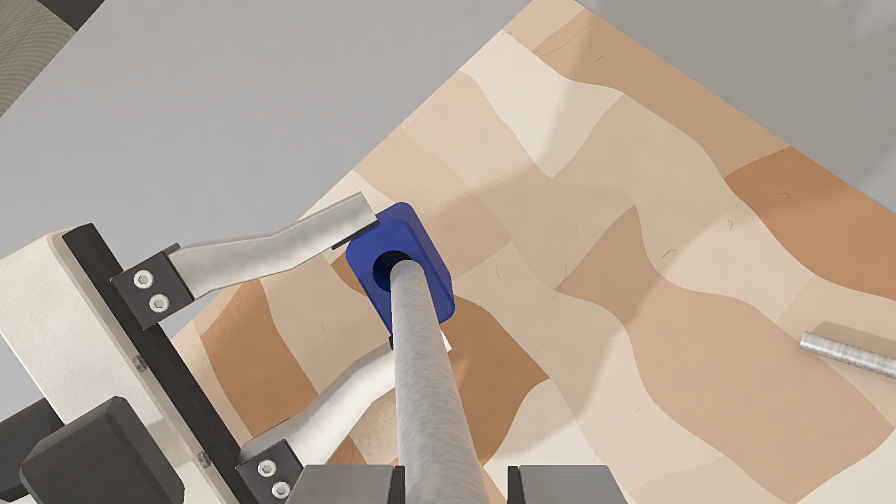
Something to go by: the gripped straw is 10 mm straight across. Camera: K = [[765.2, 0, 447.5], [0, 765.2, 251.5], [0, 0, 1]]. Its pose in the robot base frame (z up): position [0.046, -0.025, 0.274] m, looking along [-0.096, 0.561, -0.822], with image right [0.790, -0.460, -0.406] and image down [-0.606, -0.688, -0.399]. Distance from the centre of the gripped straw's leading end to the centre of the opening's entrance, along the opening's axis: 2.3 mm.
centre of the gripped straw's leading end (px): (407, 276)
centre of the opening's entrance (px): (394, 271)
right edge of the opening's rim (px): (415, 271)
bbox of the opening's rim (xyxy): [372, 250, 415, 292]
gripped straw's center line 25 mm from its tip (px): (410, 295)
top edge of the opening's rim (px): (393, 250)
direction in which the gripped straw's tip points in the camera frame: [-0.08, -0.16, 0.98]
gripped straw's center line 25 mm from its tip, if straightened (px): (405, 298)
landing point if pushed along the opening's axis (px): (407, 275)

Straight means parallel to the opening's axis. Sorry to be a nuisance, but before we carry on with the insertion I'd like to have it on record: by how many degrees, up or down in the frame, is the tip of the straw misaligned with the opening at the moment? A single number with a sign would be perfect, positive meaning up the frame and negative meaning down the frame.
-2°

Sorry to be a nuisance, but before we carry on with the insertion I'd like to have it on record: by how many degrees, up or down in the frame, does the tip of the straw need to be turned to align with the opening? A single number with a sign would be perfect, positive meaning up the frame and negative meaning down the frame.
+2°

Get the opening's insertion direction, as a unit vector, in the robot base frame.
[0.00, 0.69, -0.72]

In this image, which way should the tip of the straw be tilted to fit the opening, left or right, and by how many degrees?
Right, 3 degrees

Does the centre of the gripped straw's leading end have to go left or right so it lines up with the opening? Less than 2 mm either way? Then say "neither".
left

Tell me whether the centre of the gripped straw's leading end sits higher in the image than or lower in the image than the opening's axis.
lower

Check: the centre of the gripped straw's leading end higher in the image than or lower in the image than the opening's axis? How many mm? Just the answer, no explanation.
1.1 mm lower

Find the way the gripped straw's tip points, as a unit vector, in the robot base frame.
[-0.06, 0.70, -0.71]
